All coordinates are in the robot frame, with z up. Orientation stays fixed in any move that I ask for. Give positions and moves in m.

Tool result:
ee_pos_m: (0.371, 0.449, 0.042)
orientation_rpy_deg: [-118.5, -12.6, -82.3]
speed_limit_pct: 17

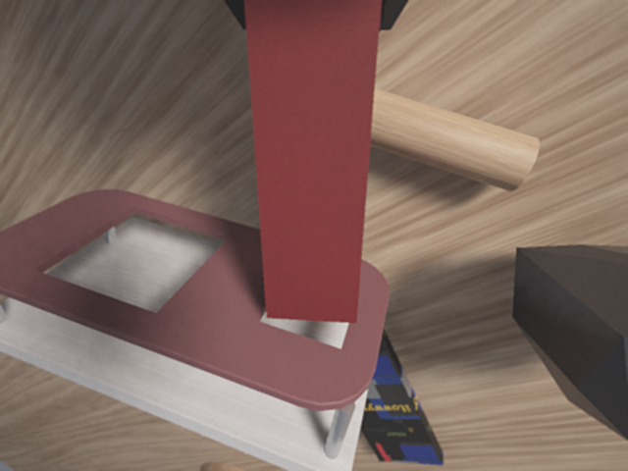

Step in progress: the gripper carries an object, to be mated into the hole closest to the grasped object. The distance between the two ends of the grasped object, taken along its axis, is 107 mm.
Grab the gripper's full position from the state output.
(0.371, 0.449, 0.042)

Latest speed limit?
17%
